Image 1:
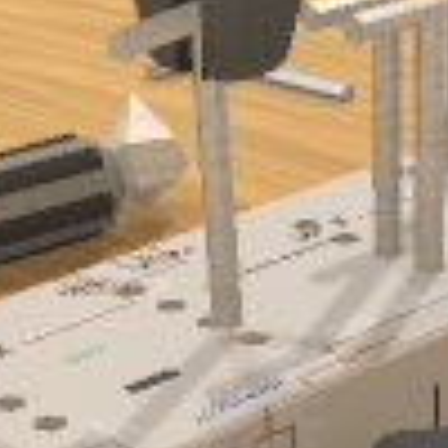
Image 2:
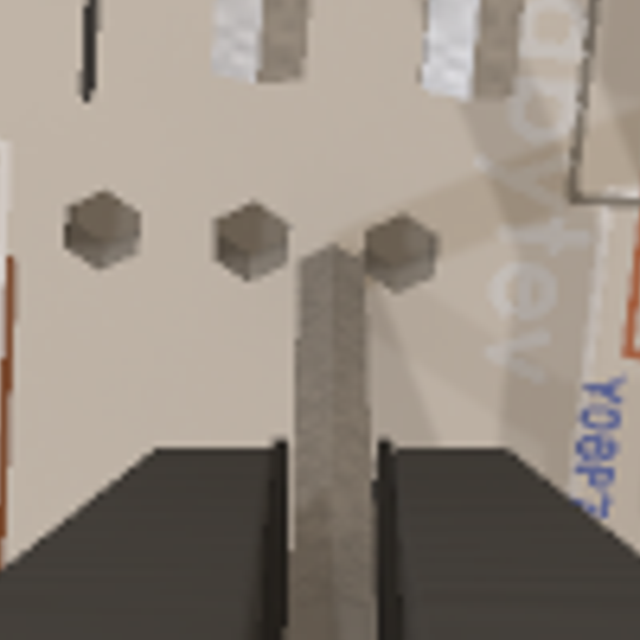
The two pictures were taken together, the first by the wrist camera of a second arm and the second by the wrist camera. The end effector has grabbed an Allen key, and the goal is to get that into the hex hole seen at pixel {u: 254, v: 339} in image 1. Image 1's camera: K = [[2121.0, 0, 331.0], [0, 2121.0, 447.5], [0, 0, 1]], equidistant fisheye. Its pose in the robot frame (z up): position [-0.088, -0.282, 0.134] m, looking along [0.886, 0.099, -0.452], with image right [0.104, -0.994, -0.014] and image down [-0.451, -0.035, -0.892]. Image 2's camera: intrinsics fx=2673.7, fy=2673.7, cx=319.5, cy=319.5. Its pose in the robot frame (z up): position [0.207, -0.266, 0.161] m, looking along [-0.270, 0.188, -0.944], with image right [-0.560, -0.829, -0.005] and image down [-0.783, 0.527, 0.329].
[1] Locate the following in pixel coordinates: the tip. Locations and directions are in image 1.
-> (227, 325)

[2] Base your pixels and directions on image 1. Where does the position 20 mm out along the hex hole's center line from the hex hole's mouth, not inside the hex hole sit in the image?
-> (249, 197)

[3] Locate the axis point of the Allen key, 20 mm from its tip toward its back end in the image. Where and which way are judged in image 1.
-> (217, 186)

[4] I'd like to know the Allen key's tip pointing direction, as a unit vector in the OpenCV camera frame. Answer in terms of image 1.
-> [0.05, 0.87, 0.49]

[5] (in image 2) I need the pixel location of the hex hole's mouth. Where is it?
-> (400, 253)

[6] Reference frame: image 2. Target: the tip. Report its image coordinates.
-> (331, 277)

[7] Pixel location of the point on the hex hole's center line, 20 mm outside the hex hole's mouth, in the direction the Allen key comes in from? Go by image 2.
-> (409, 379)

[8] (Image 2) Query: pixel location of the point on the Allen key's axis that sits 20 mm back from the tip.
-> (331, 427)

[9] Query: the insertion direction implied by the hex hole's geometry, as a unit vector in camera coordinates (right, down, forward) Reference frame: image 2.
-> [0.00, -0.33, 0.94]

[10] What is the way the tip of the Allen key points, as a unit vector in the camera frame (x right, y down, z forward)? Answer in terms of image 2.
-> [0.00, -0.38, 0.93]

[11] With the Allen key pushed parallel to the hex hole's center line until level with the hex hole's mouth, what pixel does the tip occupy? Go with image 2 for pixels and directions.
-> (331, 269)

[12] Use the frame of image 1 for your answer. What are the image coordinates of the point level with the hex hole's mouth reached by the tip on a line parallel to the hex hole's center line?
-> (228, 334)

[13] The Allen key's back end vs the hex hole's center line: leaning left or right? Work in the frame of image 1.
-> left

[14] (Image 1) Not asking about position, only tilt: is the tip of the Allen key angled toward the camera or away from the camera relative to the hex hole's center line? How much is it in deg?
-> away, 2.3°

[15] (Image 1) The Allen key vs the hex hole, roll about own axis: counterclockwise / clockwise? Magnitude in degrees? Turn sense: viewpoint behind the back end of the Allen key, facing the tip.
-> counterclockwise, 4.5°

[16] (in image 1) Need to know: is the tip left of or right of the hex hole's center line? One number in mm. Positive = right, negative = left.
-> -3.4

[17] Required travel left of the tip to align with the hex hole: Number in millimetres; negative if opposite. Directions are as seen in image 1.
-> -3.4

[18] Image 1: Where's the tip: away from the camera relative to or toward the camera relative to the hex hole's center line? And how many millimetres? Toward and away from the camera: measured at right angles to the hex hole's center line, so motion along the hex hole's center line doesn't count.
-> away, 1.9 mm
